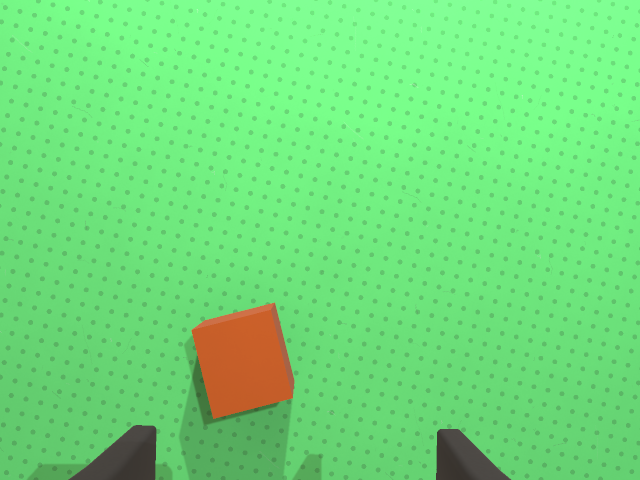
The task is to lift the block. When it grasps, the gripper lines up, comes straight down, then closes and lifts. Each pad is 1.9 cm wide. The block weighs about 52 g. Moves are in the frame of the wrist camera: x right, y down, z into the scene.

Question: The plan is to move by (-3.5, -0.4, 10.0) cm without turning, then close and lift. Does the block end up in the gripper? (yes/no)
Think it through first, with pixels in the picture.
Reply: Open fingertips: (154, 361) and (321, 363)
Their height above the table: 2.6 cm
Way in: clear.
The fingers overlap it by 0.5 cm from their tips.
Width at the pads: 4.5 cm
Once gripped, the pads press on it about 15° from head-on.
Weight: about 52 g
Center of mass: (246, 356), 0.0 cm horizontally from the middle of where it's gripped
The pads can hold that.
Answer: yes
